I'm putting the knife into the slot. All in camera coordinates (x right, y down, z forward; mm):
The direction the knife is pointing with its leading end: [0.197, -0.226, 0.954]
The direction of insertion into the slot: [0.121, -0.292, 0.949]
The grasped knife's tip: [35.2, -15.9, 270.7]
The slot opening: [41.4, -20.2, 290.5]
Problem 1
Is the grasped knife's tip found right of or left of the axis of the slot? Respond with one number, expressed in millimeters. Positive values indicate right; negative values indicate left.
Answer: -3.7
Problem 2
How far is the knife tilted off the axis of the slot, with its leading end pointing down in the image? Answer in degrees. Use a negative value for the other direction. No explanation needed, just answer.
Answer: 4
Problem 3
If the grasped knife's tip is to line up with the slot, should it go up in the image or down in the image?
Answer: Down
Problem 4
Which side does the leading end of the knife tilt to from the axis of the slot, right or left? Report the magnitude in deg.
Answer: 4° right
